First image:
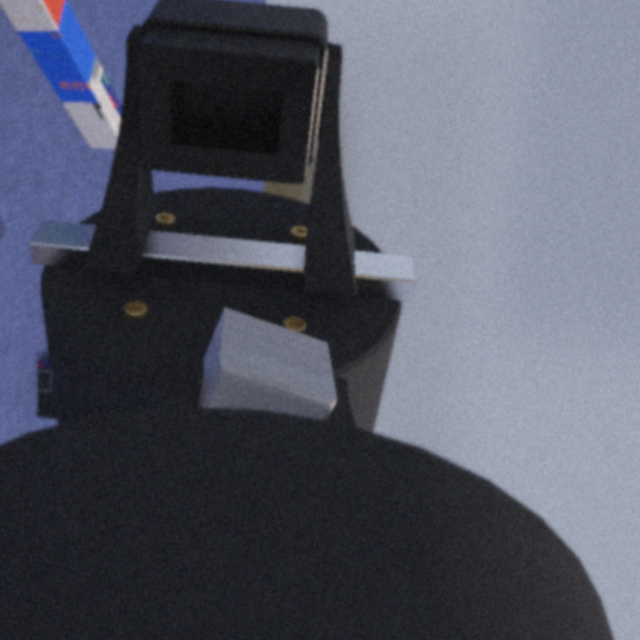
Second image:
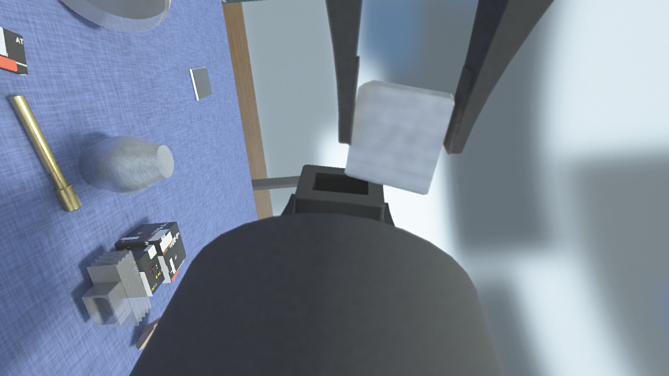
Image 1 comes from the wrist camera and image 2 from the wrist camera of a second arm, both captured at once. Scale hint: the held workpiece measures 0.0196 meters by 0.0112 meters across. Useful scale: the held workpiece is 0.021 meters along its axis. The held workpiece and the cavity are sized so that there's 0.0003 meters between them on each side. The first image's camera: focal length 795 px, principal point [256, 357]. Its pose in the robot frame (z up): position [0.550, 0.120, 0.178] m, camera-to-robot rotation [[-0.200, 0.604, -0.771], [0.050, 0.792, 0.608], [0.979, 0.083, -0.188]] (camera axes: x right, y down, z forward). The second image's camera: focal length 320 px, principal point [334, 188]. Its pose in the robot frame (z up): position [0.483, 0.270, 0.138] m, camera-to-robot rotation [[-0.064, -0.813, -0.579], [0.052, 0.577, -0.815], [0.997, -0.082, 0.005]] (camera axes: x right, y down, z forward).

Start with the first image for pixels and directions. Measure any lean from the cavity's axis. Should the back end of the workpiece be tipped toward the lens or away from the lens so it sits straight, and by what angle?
Away from the lens, 10°
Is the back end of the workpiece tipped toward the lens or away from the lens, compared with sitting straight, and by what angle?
Toward the lens, 10°
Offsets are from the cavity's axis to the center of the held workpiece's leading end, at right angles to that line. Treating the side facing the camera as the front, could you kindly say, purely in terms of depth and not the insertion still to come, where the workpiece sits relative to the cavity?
Behind it
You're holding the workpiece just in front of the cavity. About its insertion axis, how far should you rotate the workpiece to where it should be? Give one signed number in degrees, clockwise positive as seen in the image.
-16°
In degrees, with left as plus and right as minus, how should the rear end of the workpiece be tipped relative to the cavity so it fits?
+3°
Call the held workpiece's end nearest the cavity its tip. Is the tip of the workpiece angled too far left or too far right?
Too far left
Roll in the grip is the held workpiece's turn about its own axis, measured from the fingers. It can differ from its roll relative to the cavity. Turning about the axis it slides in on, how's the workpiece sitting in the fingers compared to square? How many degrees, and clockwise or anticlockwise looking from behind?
16 degrees clockwise
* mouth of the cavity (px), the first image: [224, 118]
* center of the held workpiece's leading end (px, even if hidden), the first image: [265, 349]
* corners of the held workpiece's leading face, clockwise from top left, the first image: [227, 311], [320, 342], [300, 385], [210, 355]
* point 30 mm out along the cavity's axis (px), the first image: [204, 192]
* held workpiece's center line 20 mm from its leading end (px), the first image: [266, 407]
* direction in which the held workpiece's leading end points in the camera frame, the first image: [0.00, -0.47, 0.88]
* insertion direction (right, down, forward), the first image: [0.07, -0.61, 0.79]
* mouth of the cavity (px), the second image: [341, 183]
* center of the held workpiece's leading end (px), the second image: [388, 178]
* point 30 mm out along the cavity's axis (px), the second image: [348, 105]
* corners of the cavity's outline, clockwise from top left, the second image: [316, 172], [368, 177], [368, 195], [312, 190]
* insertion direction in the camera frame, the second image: [-0.06, 0.82, 0.57]
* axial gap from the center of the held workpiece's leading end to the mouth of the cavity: 24.6 mm
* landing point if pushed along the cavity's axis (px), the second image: [374, 249]
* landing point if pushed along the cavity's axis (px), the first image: [272, 276]
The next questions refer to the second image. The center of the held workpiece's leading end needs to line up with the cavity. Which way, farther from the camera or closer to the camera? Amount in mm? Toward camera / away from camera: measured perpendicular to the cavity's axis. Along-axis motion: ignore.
farther, 31.6 mm
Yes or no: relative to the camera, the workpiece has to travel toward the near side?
No
